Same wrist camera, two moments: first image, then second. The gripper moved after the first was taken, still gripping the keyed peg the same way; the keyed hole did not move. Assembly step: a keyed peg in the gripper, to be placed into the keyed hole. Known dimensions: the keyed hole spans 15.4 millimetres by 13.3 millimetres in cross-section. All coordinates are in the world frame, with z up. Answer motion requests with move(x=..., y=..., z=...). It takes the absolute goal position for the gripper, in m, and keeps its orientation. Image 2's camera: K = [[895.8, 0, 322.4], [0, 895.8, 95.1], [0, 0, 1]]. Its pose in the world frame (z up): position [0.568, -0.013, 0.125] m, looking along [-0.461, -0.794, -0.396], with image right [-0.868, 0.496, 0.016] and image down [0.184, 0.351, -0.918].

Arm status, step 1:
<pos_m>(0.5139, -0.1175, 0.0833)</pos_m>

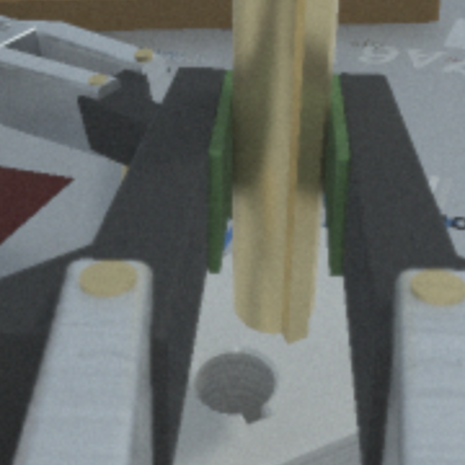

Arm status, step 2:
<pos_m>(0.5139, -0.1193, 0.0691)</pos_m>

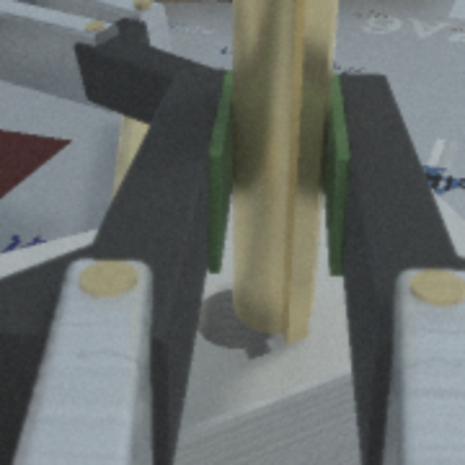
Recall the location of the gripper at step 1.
(0.5139, -0.1175, 0.0833)
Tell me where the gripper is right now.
(0.5139, -0.1193, 0.0691)
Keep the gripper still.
move(x=0.5139, y=-0.1193, z=0.0691)
